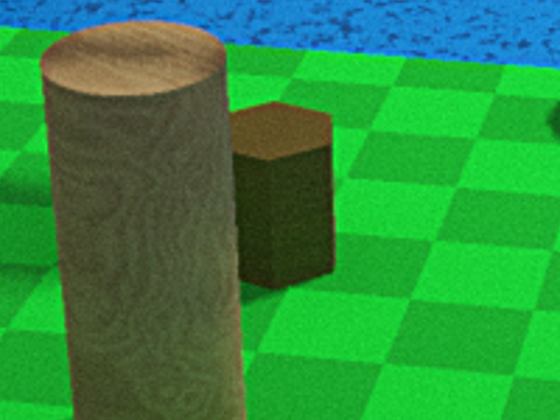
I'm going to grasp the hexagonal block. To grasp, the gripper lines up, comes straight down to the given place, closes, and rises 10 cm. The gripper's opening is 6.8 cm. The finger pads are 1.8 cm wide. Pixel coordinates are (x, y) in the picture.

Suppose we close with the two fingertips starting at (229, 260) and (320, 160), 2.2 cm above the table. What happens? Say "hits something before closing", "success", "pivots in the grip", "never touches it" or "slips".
success
